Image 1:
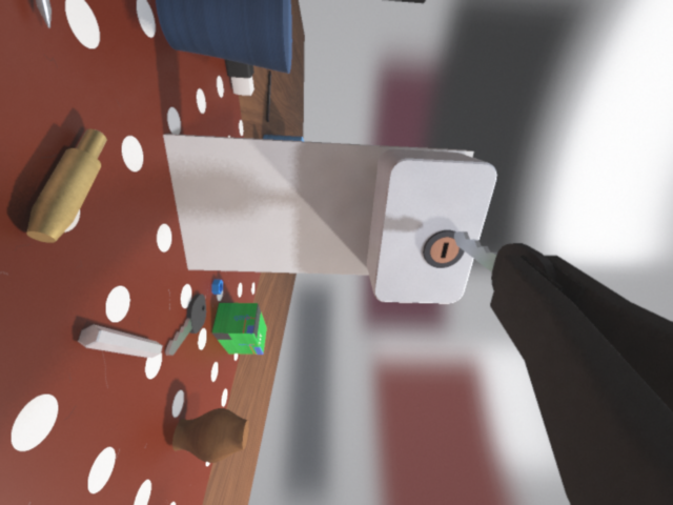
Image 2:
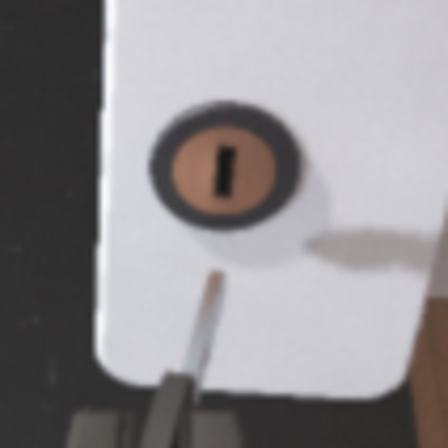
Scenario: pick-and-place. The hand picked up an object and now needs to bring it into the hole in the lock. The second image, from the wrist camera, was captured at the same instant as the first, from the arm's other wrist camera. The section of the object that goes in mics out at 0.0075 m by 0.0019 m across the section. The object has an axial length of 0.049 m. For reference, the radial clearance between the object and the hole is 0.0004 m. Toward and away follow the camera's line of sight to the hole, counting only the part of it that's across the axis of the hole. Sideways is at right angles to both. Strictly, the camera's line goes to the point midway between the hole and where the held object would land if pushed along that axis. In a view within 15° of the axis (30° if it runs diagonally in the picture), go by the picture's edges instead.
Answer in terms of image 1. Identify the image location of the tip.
(456, 234)

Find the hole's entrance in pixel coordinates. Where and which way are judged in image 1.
(444, 250)

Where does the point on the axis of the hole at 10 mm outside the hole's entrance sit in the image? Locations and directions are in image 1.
(452, 260)

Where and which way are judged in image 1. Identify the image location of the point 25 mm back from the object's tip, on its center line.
(494, 261)

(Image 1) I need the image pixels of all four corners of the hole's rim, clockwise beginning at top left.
(443, 242), (449, 242), (445, 258), (440, 257)

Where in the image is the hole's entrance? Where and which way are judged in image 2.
(224, 172)

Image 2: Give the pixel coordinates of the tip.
(219, 279)

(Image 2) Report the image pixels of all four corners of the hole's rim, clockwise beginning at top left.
(217, 144), (237, 146), (231, 198), (212, 197)

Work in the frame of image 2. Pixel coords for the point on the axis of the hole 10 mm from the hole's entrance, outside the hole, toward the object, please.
(225, 214)

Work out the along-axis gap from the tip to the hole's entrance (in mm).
8 mm

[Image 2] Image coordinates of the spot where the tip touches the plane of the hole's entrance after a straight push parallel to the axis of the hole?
(219, 243)

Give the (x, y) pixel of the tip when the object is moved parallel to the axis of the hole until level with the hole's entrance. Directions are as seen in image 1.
(449, 227)

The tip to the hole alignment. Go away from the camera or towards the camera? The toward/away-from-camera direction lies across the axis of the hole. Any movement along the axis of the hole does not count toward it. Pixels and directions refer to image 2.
towards

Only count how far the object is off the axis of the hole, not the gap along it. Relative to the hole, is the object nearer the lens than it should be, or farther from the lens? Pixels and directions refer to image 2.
Farther

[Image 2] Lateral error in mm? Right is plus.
-1 mm

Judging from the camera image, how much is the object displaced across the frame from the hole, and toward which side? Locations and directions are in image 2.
1 mm toward the left

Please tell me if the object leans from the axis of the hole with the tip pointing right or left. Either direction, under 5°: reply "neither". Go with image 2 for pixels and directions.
right

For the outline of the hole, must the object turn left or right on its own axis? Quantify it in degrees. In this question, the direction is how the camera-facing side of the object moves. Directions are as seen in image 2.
right, 3°

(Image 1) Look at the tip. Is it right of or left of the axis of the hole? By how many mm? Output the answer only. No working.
right, 8 mm

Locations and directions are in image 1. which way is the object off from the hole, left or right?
right
